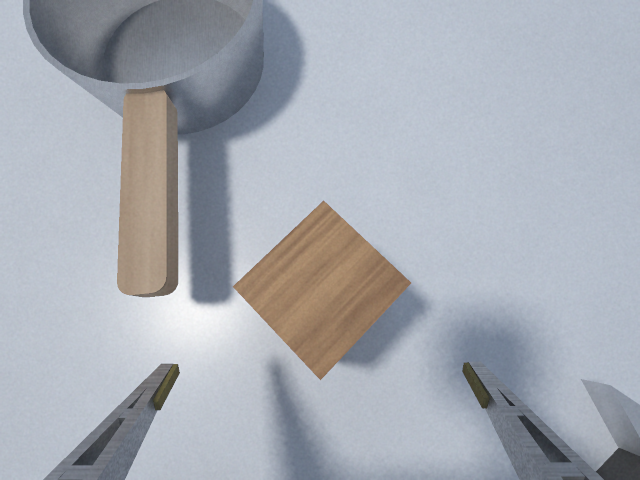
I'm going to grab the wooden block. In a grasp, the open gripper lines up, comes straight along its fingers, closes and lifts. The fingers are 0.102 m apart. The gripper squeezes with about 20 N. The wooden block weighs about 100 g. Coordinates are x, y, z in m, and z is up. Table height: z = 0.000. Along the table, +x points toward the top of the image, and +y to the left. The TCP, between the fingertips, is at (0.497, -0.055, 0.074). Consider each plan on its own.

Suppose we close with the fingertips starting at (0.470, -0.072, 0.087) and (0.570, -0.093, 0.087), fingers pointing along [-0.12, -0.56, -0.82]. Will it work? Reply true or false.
false

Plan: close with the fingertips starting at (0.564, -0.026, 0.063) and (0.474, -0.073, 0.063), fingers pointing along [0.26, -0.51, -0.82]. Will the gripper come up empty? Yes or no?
No

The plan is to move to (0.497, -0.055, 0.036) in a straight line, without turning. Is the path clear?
Yes
